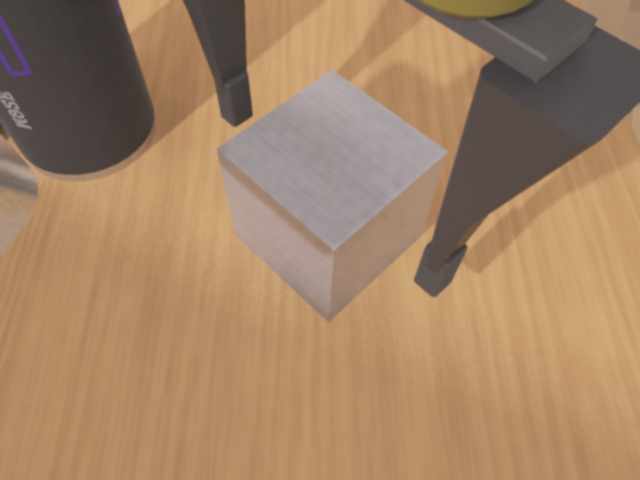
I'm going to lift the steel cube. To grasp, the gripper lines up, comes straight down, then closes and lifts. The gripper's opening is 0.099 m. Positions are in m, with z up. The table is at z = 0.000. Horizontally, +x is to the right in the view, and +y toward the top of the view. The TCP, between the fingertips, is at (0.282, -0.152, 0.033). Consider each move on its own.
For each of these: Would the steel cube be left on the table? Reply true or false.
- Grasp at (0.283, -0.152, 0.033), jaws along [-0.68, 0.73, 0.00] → false
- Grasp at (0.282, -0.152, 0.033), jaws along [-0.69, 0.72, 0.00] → false
